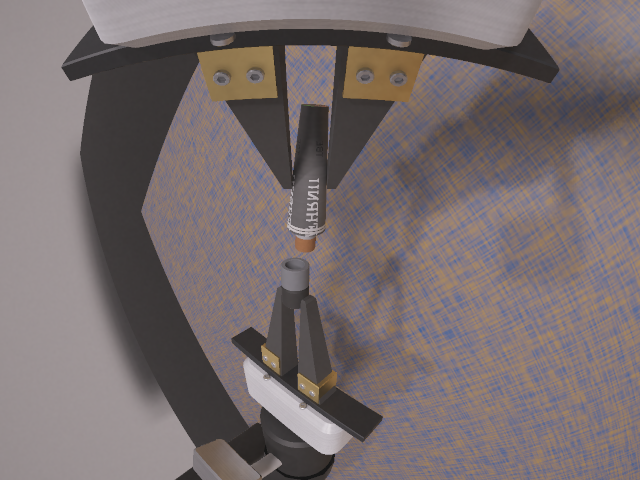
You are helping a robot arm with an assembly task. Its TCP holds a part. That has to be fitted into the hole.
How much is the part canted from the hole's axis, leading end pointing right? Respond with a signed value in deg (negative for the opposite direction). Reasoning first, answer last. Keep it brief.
Leading end at [305, 247]
50 mm back along its center line: [312, 136]
If it were straight, that would be at [306, 134]
The difference has a component of 5.7 px right
At about 2.56 px/mm, that's 5.7 / 2.56 = 2.2 mm
Its tail end leans asin(2.2 / 50) = 3° that way, so its leading end points left
Answer: -3
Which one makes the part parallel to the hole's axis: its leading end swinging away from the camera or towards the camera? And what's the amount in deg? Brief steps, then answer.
If it were straight, the part would be seen about 63° from end-on
It's seen about 59° from end-on
Its tail end leans 63 - 59 = 4° towards the camera, so its leading end points away from the camera
Answer: Towards, 4°
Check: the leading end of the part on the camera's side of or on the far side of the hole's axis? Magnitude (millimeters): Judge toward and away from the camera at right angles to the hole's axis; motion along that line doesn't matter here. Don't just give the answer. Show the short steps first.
Leading end at [305, 247], hole at [295, 264]
Gap along the axis ≈ 14.2 mm
Pushed straight in, it lands at [304, 274]
Its miss has a component of 9.8 px towards the camera
Scale that way ≈ 1.07 px/mm
Offset = 9.8 / 1.07 = 9.2 mm
Answer: Camera's side, 9.2 mm
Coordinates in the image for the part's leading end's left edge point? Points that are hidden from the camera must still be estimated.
[295, 247]
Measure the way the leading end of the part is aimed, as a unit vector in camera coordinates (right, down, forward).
[-0.08, 0.87, 0.50]
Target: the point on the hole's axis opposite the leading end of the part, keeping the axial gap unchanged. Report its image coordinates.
[294, 238]
